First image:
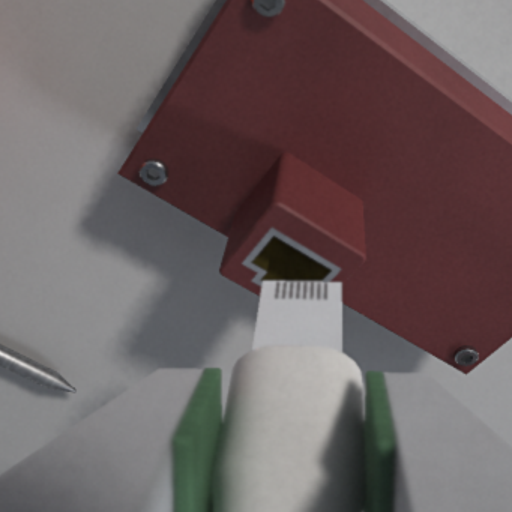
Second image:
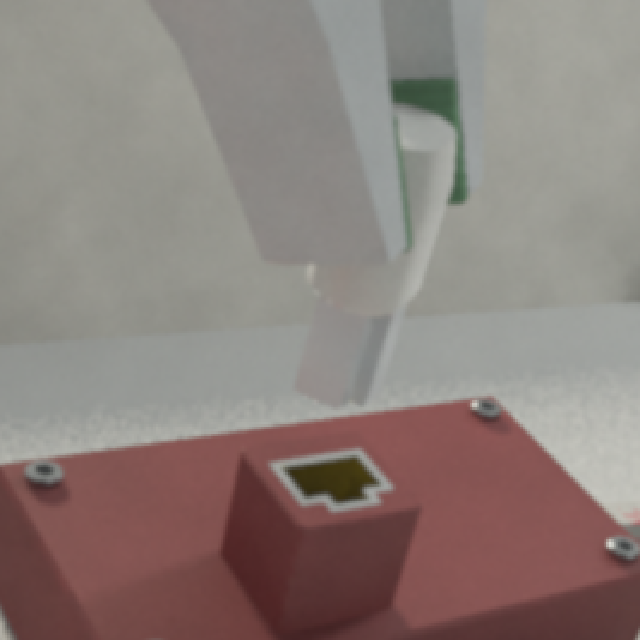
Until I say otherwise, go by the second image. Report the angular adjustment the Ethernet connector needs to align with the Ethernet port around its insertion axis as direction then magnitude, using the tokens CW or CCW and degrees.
CW 35
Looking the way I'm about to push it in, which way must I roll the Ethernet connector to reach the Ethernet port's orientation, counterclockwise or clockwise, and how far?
Clockwise, 35°.
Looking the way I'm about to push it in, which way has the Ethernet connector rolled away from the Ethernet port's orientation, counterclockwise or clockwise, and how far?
Counterclockwise, 35°.
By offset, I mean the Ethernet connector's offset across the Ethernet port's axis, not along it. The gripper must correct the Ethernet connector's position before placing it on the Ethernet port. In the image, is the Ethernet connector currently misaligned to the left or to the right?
To the left
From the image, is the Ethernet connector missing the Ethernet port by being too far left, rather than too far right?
Yes
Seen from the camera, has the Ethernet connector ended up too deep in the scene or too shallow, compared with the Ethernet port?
Too deep
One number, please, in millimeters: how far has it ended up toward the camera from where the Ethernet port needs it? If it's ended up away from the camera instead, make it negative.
-3 mm
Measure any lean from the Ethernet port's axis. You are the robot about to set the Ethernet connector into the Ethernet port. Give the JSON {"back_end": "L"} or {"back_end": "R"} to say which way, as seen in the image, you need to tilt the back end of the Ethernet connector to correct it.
{"back_end": "L"}
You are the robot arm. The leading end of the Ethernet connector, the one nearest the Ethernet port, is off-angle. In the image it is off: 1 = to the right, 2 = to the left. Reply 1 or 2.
2
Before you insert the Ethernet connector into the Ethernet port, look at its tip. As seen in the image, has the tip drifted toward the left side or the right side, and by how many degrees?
The left side, 2 degrees
